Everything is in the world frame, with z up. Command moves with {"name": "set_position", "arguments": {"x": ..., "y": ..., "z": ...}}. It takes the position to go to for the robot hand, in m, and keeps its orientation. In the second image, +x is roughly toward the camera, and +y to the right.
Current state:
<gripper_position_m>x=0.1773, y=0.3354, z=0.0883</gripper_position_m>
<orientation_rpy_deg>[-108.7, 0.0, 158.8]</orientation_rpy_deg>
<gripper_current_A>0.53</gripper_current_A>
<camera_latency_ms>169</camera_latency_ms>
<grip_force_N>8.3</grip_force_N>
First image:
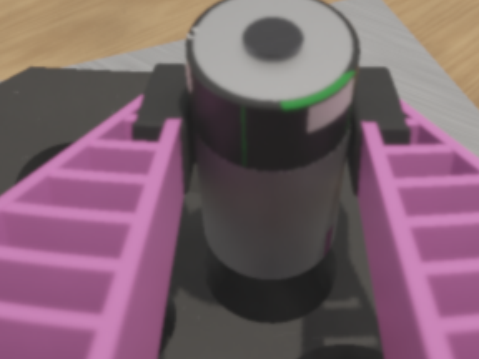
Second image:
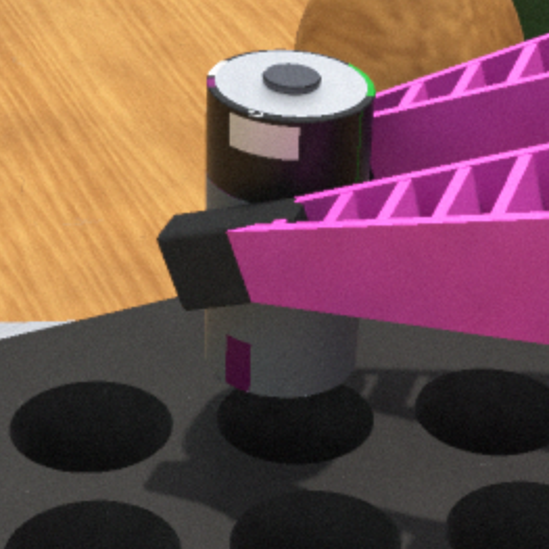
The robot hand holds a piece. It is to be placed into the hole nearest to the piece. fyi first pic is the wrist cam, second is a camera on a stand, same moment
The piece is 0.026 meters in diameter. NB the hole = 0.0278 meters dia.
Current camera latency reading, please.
169 ms
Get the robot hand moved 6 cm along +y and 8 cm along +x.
{"name": "set_position", "arguments": {"x": 0.2573, "y": 0.3954, "z": 0.0883}}
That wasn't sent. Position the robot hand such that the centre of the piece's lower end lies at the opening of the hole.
{"name": "set_position", "arguments": {"x": 0.1782, "y": 0.3380, "z": 0.0761}}
